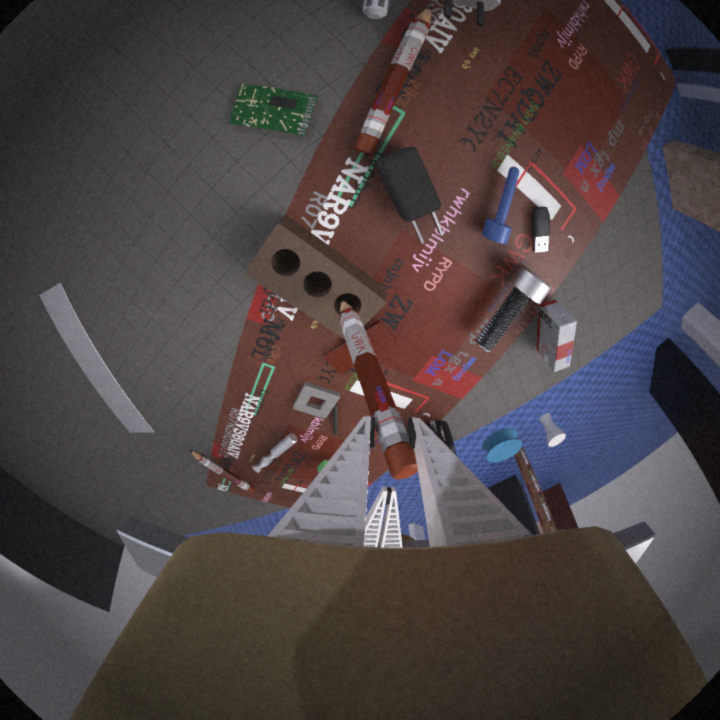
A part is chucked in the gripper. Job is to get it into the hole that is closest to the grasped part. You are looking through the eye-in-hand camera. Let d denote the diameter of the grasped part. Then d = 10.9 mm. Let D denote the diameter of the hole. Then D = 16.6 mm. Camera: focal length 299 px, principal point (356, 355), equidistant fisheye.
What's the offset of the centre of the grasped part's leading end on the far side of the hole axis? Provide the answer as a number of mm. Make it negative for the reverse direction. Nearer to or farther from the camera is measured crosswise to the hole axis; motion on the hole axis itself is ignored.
-5.3
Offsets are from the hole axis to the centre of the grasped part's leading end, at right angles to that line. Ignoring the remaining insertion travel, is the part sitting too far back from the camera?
No.
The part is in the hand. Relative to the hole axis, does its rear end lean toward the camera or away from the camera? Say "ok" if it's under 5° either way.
away
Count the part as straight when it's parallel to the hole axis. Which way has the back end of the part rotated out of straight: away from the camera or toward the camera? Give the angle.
Away from the camera, 7°
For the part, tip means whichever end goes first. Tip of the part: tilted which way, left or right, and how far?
11° to the left
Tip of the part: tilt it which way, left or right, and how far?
11° to the right
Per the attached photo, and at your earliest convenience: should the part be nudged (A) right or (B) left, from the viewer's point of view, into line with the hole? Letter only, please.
A
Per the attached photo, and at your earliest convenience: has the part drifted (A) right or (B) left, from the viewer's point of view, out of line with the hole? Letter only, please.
B
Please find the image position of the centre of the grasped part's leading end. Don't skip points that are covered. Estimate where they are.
(342, 300)
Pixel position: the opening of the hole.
(347, 305)
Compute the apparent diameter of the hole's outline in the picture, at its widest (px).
28 px
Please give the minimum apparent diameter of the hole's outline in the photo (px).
24 px
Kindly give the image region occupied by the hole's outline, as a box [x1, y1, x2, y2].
[333, 293, 361, 317]
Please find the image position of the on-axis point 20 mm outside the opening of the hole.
(348, 323)
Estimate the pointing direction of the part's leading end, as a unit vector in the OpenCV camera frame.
[-0.24, -0.69, 0.68]
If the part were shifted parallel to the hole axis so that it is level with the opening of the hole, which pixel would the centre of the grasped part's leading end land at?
(342, 297)
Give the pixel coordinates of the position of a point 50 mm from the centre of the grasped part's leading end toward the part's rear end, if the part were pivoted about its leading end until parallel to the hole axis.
(343, 352)
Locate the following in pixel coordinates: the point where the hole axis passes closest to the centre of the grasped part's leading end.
(347, 308)
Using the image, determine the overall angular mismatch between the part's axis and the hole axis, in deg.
13°
